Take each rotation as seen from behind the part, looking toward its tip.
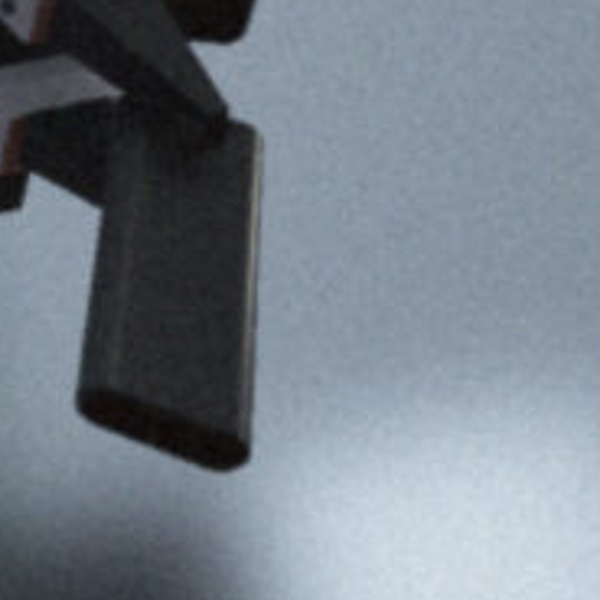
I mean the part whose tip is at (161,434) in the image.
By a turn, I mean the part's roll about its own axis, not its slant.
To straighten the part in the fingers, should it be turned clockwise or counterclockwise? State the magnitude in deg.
Clockwise, 10°
